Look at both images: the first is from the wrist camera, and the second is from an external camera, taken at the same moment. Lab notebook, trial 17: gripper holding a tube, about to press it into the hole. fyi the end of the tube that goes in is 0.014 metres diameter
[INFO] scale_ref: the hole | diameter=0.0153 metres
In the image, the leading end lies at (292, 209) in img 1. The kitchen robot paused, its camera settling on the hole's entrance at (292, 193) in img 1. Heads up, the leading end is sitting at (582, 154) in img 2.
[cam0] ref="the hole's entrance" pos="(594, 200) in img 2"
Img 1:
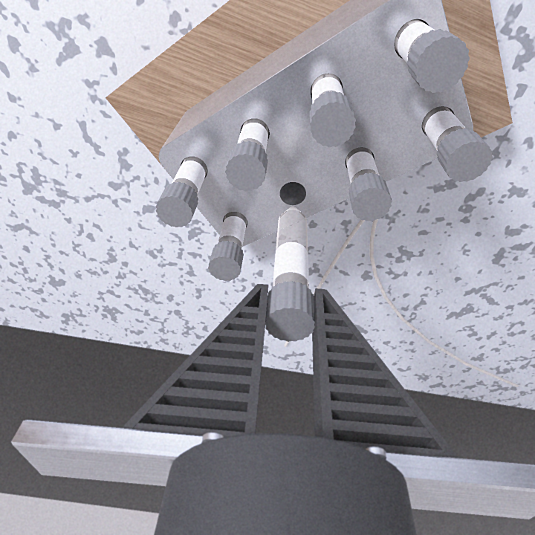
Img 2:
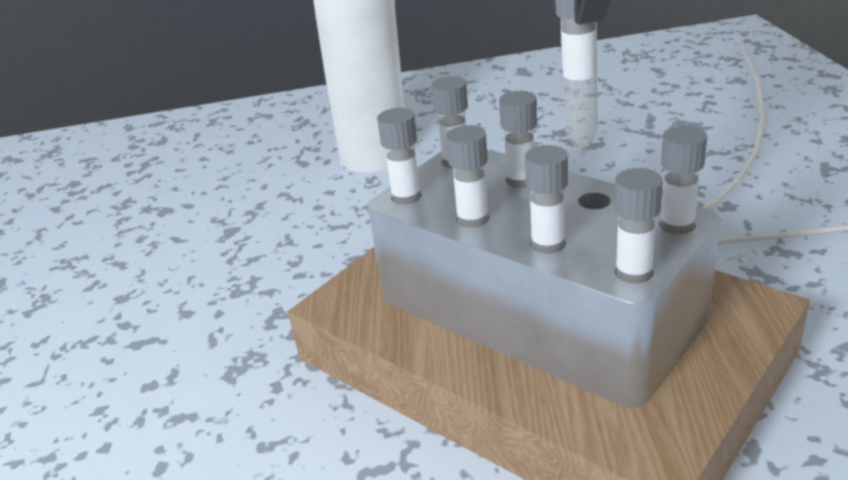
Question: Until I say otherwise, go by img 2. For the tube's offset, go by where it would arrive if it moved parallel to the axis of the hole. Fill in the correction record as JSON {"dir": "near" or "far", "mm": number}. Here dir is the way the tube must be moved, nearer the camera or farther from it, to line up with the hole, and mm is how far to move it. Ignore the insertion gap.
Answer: {"dir": "far", "mm": 3.1}
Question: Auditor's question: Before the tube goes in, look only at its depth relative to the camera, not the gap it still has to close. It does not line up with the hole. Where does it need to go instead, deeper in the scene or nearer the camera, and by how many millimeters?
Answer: Deeper in the scene, 3.1 mm
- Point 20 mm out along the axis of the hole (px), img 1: (292, 213)
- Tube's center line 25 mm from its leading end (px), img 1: (292, 237)
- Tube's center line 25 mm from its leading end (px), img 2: (580, 103)
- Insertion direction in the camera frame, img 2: [0.10, 0.82, 0.56]
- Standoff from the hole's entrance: 26.4 mm
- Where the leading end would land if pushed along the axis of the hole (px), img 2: (581, 204)
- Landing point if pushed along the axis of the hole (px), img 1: (293, 183)
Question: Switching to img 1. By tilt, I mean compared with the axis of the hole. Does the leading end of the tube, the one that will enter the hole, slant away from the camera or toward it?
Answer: away
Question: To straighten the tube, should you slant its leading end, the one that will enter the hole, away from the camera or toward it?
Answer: toward
